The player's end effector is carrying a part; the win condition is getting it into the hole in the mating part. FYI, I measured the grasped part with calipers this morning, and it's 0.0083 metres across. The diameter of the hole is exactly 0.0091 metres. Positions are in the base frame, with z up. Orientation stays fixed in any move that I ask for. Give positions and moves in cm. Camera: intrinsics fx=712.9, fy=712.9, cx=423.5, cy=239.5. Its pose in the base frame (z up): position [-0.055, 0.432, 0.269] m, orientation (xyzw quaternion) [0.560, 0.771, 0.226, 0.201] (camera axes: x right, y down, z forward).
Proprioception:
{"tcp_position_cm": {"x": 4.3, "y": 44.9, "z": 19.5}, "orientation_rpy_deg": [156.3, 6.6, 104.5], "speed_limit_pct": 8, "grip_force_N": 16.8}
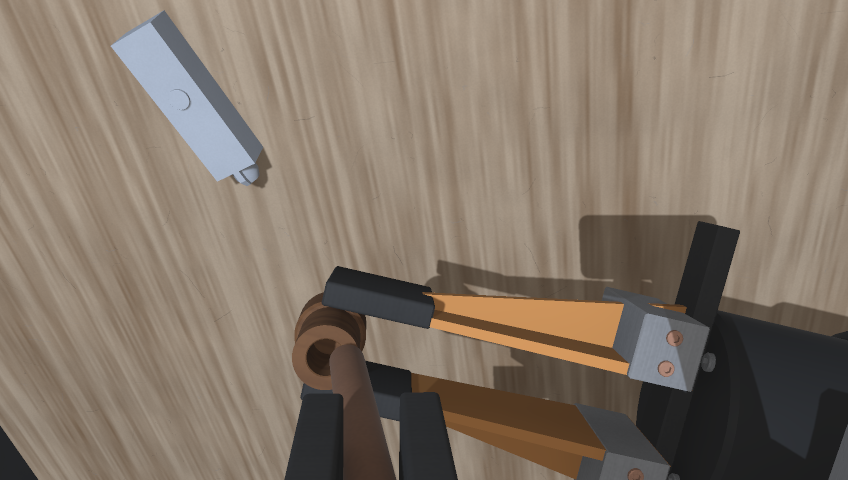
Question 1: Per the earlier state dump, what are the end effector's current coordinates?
{"x": 4.3, "y": 44.9, "z": 19.5}
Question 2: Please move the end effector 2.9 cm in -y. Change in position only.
{"x": 0.0, "y": -2.9, "z": 0.0}
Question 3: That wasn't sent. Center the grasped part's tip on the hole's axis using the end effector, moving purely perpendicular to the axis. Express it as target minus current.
{"x": 0.1, "y": -0.5, "z": 0.0}
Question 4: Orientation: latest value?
[156.3, 6.6, 104.5]
